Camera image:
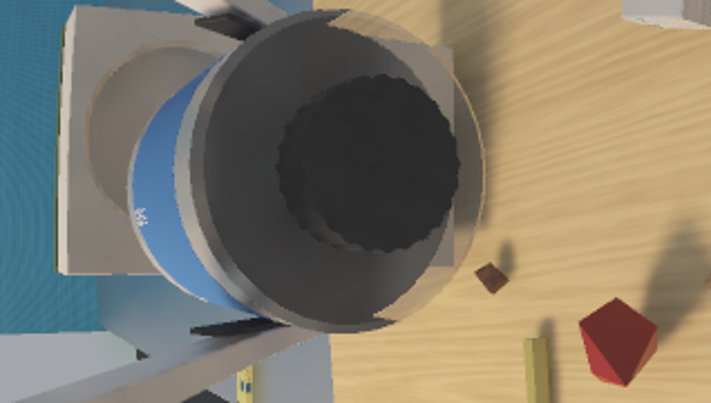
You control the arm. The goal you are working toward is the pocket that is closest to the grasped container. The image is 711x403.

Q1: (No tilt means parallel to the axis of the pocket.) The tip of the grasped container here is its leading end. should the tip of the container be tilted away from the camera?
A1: no
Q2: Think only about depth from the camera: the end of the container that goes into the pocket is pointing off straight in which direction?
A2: Away from the camera
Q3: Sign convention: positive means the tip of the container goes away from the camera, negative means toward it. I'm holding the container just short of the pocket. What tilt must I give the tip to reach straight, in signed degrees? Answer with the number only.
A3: -2
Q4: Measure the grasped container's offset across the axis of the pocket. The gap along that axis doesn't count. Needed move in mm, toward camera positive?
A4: -9.2 mm
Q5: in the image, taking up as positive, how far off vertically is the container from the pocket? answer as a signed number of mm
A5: -21.2 mm
